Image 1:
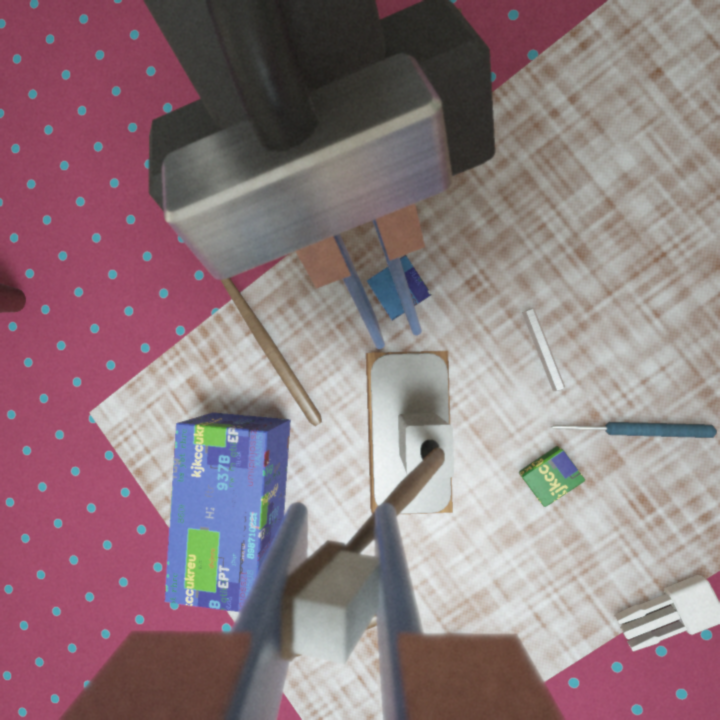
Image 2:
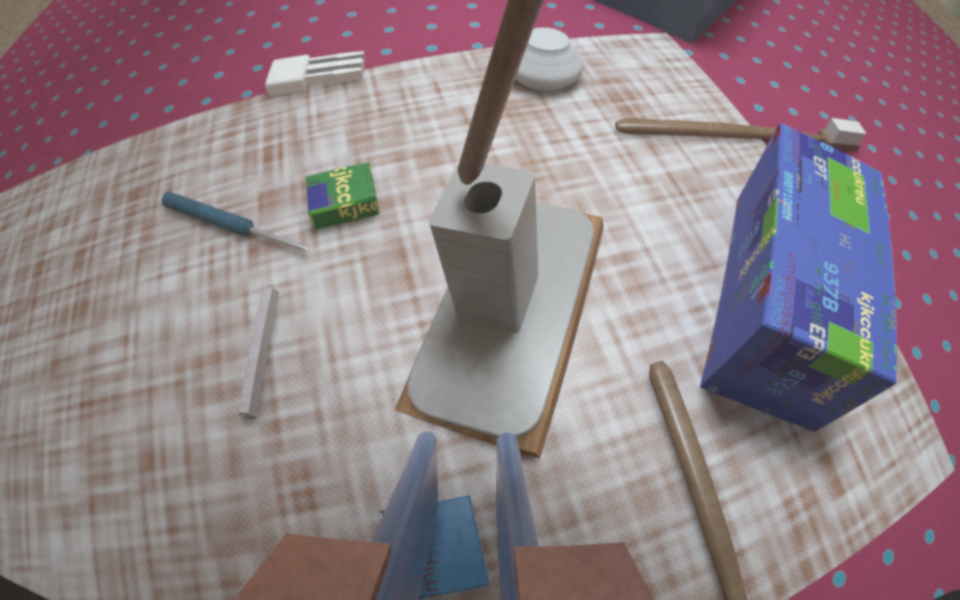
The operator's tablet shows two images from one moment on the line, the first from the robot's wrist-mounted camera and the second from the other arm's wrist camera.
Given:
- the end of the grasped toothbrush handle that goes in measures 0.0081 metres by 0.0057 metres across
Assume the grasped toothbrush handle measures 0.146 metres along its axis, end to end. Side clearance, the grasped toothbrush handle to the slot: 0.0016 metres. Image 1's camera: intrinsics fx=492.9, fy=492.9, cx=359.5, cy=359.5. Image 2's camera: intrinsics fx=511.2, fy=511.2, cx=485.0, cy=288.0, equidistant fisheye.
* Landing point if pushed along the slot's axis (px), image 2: x=470, y=193
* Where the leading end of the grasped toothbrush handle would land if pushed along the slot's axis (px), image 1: x=437, y=452
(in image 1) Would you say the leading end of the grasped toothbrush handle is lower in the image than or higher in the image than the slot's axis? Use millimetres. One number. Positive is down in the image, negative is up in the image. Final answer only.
0.3
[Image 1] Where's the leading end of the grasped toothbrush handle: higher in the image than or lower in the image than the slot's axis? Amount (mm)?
Lower, 0.3 mm
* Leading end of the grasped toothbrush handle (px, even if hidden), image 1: x=440, y=454
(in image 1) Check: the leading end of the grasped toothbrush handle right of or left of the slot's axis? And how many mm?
Right, 3.6 mm
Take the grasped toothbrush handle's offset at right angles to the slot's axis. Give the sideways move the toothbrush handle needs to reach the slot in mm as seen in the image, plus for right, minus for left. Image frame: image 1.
-3.6 mm
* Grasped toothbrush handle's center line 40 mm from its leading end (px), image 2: x=509, y=50
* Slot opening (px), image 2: x=483, y=196
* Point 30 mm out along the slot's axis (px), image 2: x=468, y=100
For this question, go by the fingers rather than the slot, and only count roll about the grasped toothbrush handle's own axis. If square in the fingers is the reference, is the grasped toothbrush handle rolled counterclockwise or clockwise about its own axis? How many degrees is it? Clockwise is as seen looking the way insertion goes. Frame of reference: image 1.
0°
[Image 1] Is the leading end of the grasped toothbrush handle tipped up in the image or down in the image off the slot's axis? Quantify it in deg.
0°
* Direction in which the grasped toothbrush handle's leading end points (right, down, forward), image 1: [0.34, -0.01, 0.94]
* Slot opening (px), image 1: x=430, y=451
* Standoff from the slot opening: 5.7 mm
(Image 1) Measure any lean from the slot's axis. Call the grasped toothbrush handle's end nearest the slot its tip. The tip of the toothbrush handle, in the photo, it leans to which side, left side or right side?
right
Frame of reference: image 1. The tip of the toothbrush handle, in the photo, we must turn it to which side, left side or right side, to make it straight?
left
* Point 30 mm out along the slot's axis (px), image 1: x=440, y=466
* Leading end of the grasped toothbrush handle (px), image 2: x=467, y=177
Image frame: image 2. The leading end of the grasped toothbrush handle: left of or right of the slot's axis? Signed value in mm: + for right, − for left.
-3.1
